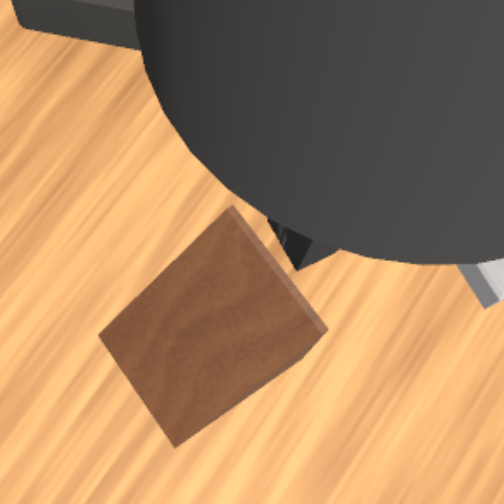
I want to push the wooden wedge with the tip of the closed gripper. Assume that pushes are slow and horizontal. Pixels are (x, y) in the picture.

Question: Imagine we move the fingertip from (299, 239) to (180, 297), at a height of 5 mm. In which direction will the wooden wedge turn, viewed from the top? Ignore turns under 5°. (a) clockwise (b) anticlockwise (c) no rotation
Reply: b
